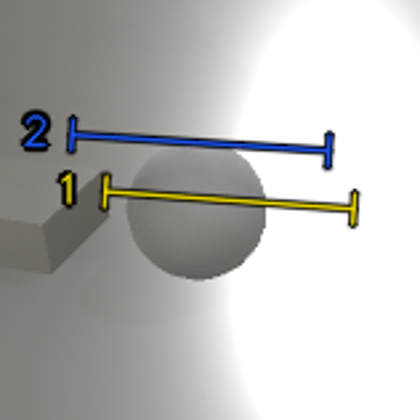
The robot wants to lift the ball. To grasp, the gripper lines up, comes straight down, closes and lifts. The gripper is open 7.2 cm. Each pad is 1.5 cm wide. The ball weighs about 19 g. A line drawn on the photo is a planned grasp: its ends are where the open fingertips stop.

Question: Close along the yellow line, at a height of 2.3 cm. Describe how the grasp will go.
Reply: It's held firmly, and lifts cleanly.
